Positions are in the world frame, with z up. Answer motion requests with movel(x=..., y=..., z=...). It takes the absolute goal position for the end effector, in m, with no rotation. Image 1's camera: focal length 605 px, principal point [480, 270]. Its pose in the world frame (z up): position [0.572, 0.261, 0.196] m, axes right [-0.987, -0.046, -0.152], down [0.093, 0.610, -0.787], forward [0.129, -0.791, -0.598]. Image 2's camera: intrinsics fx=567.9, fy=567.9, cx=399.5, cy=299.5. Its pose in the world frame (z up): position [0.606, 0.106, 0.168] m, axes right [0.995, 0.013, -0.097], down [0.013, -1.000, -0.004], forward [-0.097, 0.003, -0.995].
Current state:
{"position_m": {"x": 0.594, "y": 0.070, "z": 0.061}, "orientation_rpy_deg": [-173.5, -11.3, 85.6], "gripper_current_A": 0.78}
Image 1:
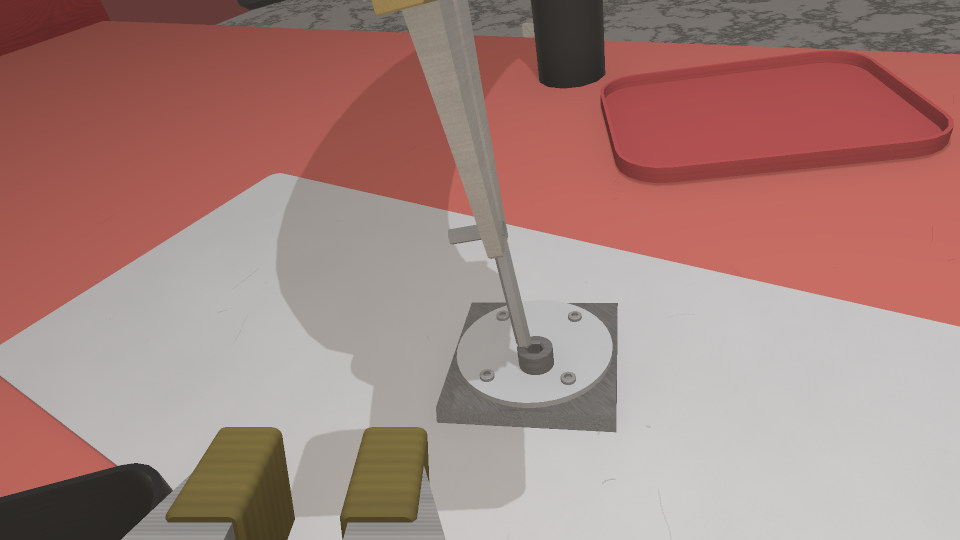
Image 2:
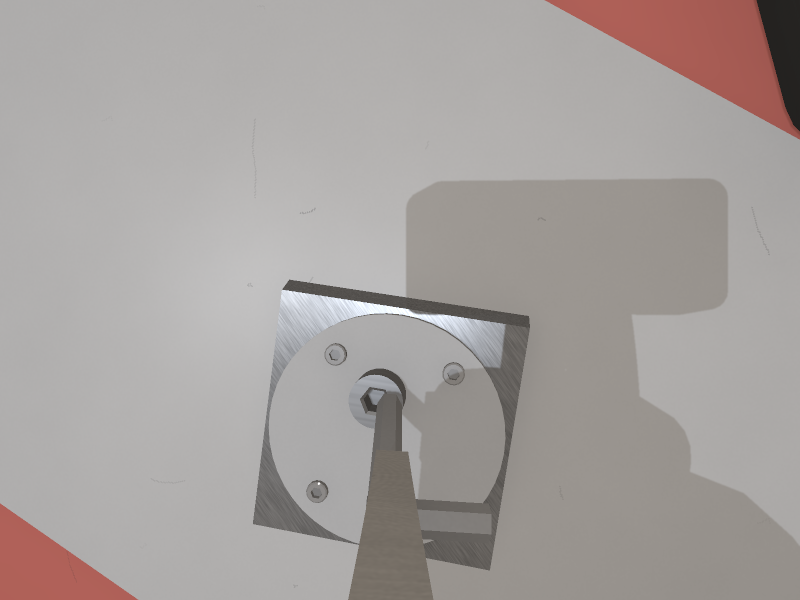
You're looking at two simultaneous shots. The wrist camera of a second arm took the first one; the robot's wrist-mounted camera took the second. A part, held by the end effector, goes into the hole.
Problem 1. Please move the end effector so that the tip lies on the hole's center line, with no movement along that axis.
movel(x=0.590, y=0.070, z=0.061)
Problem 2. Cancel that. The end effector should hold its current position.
movel(x=0.594, y=0.070, z=0.061)
